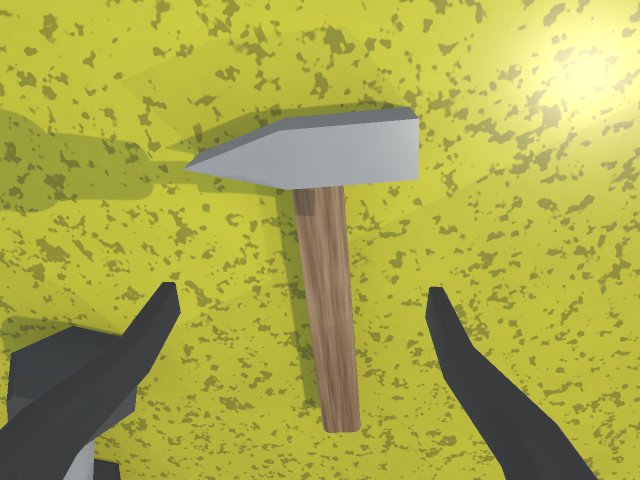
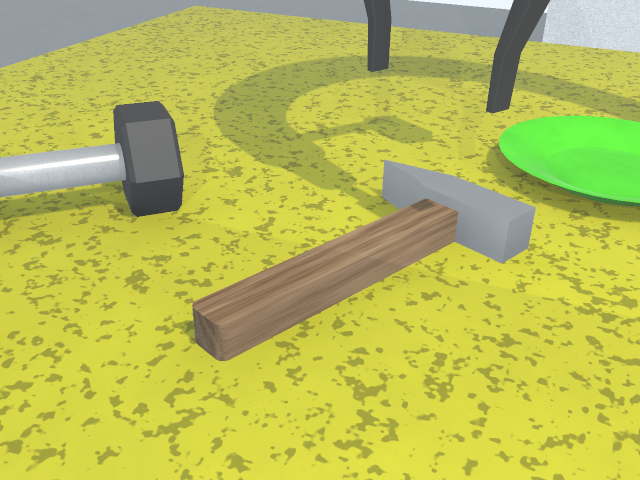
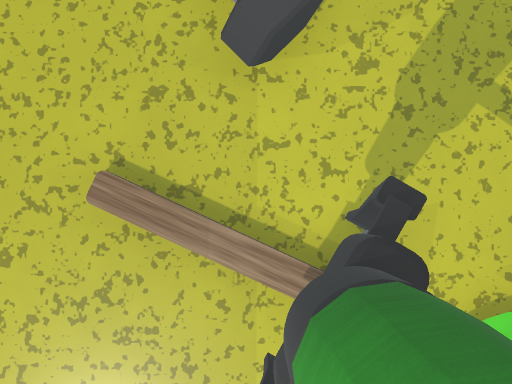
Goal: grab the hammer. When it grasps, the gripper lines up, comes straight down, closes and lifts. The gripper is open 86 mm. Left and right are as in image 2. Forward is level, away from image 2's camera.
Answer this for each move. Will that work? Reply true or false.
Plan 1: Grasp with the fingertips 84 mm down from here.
true
